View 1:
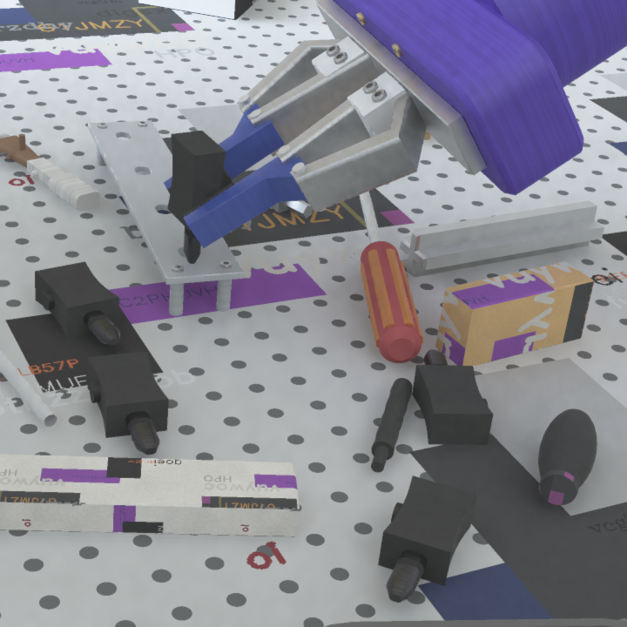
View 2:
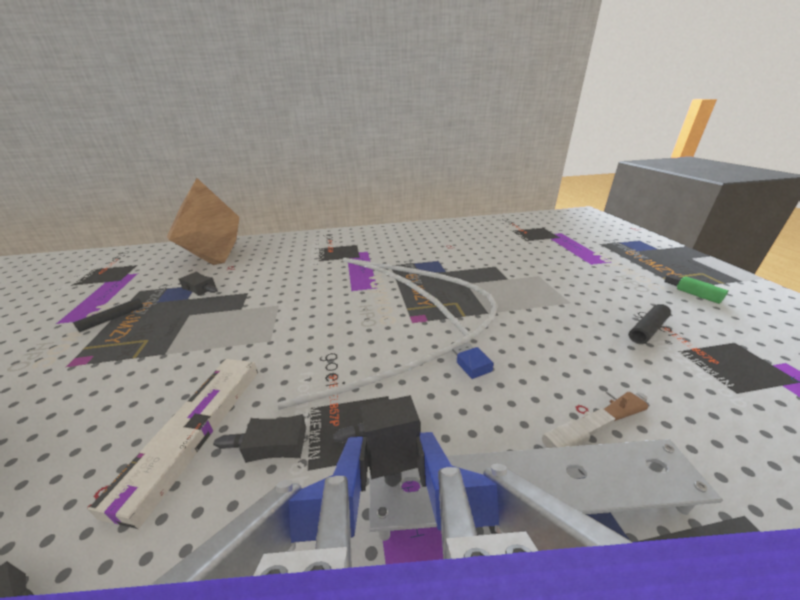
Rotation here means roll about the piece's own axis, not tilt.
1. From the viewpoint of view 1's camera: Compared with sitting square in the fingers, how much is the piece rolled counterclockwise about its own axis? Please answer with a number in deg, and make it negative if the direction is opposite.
10

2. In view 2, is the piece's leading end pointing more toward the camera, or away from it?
Away
